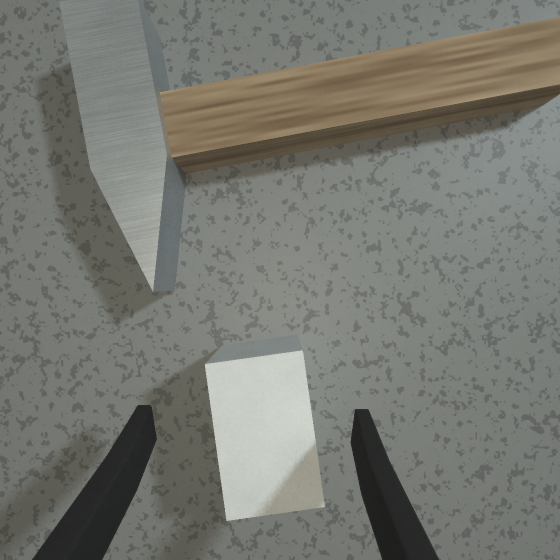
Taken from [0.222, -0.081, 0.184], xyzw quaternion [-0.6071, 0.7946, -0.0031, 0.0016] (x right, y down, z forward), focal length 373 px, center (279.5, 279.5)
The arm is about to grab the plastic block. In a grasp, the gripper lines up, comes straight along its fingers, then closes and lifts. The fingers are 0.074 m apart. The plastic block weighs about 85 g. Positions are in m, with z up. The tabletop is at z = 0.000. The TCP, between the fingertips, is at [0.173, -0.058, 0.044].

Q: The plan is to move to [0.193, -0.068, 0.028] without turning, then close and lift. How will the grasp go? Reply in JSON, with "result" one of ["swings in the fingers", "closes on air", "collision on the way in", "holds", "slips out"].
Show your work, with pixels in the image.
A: Open fingertips: [179, 356] and [357, 360]
Their height above the table: 0.028 m
Way in: clear.
The fingers overlap it by 0.020 m from their tips.
Width at the pads: 0.038 m
Once gripped, the pads press on it head-on.
Weight: about 85 g
Center of mass: [266, 415]
The pads can hold that.
Answer: {"result": "holds"}

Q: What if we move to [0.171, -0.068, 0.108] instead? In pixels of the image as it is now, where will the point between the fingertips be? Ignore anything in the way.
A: [282, 545]

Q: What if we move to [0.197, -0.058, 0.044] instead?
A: [236, 363]

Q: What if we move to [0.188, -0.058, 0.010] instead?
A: [250, 365]

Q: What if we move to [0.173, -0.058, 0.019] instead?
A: [257, 403]

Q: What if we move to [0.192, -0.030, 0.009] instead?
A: [190, 373]
